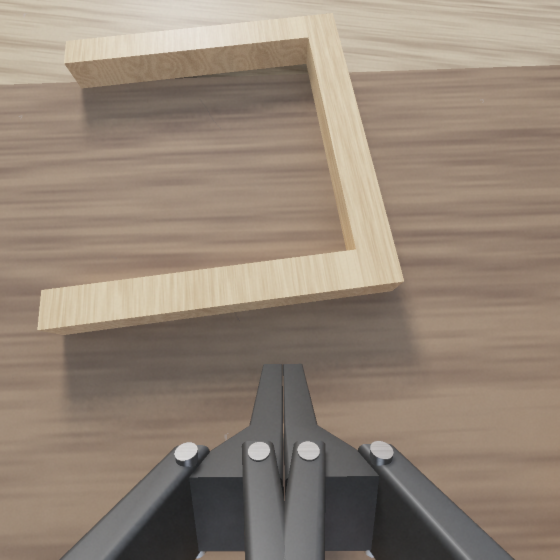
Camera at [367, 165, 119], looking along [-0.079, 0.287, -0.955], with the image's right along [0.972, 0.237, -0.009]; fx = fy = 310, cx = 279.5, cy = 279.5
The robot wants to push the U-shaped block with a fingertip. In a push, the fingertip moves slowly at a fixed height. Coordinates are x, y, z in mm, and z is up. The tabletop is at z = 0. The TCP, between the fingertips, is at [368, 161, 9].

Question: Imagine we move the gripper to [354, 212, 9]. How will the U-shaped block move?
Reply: It slides along with almost no turn.

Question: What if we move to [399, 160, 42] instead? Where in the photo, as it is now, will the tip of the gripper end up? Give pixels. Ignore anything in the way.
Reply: [416, 434]
